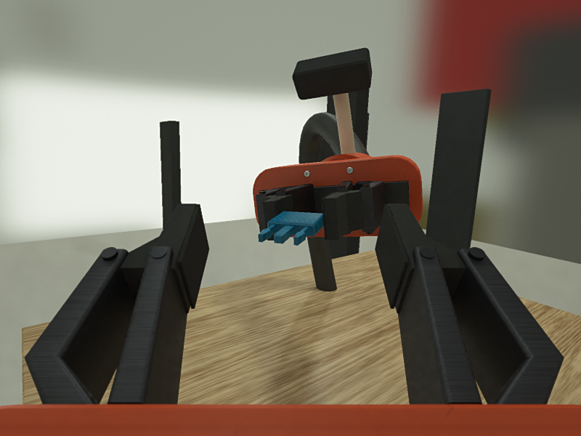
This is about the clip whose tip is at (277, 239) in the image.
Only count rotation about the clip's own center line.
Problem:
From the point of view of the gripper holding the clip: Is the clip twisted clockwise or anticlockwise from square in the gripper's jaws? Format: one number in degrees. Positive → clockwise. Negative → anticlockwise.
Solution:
-5.3
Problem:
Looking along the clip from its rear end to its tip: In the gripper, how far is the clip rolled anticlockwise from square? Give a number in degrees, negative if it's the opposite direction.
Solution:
5.3
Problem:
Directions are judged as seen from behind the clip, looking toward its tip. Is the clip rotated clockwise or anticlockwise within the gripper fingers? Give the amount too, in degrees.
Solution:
Anticlockwise, 5.3 degrees
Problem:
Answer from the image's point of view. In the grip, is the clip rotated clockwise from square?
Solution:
Yes
